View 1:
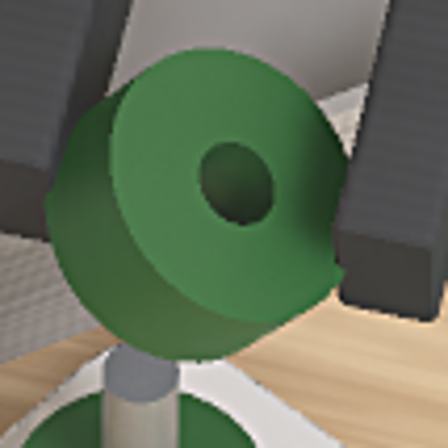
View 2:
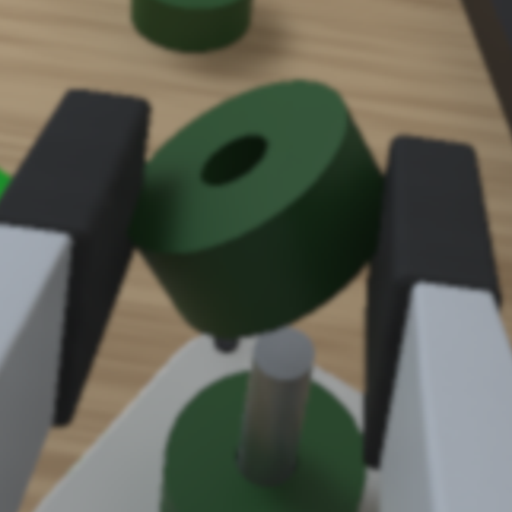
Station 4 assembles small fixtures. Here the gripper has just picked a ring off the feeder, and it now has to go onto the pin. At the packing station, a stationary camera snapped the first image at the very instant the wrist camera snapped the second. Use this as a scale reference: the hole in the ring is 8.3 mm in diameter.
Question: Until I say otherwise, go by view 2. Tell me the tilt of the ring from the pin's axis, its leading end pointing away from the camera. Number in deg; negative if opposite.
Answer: -5
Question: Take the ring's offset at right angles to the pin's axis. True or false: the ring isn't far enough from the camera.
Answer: True
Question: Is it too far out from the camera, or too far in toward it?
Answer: Too far in toward the camera, 2 mm.
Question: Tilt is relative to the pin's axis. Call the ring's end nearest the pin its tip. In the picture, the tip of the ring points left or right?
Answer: right
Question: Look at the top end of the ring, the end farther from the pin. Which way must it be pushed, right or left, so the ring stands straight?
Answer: Right
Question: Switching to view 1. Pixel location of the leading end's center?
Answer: [167, 228]
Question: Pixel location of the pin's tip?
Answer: [140, 371]
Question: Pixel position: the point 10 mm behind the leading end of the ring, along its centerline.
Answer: [222, 193]
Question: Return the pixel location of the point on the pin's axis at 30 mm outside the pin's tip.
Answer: [141, 185]
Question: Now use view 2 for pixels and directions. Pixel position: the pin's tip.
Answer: [284, 352]
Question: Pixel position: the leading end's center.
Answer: [284, 243]
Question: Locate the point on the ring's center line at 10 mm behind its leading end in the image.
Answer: [245, 177]
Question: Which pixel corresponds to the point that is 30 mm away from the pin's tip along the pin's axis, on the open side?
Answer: [313, 177]
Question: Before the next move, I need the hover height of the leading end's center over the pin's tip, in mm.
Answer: 21 mm
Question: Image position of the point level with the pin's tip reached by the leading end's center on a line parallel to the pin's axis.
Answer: [265, 364]
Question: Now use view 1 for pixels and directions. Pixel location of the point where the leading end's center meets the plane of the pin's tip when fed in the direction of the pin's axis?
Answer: [165, 359]
